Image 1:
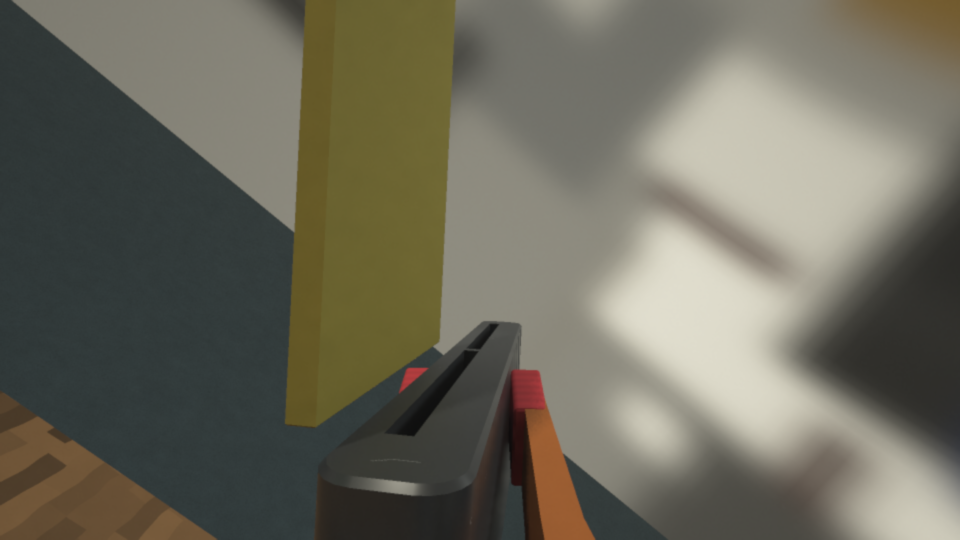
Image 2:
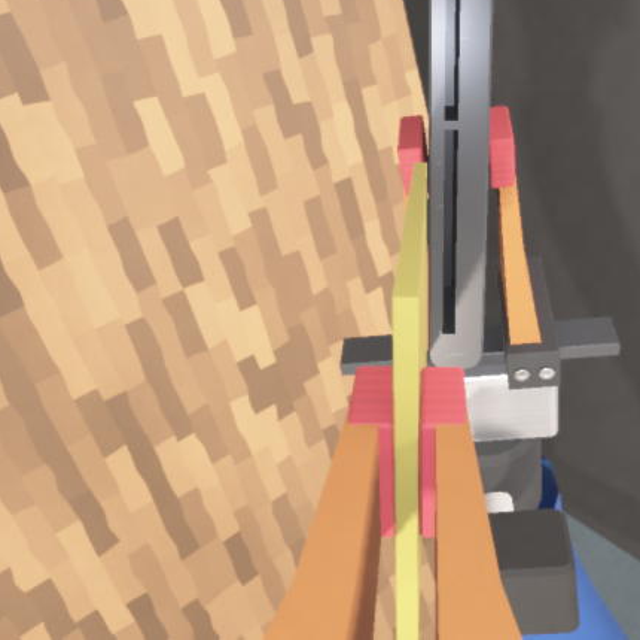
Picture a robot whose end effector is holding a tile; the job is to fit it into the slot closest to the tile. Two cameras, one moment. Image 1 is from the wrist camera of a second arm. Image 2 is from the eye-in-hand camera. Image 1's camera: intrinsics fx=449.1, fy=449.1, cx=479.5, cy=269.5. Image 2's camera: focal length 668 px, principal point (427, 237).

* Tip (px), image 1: (391, 368)
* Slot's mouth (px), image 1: (448, 377)
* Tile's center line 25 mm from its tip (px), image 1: (398, 220)
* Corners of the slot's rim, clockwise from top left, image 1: (464, 350), (479, 351), (414, 436), (383, 433)
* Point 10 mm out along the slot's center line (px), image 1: (451, 323)
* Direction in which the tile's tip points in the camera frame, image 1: [-0.05, 1.00, 0.00]
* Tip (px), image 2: (420, 267)
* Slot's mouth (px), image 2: (449, 236)
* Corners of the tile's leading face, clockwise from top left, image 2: (414, 162), (426, 162), (426, 363), (414, 363)
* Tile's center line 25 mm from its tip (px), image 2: (418, 301)
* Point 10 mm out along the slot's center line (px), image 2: (451, 247)
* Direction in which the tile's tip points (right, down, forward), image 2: [0.01, -0.29, 0.96]
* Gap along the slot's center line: 2.8 mm
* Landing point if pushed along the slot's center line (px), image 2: (420, 264)
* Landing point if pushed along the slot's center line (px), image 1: (391, 384)
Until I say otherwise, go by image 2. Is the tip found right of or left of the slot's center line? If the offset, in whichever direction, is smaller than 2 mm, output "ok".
Left
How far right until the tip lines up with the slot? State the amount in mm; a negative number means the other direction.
8.5
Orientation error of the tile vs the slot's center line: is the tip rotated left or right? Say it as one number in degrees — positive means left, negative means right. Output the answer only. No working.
0
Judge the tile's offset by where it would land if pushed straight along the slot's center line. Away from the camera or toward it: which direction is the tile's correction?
Toward the camera.
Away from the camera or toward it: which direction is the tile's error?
Away from the camera.
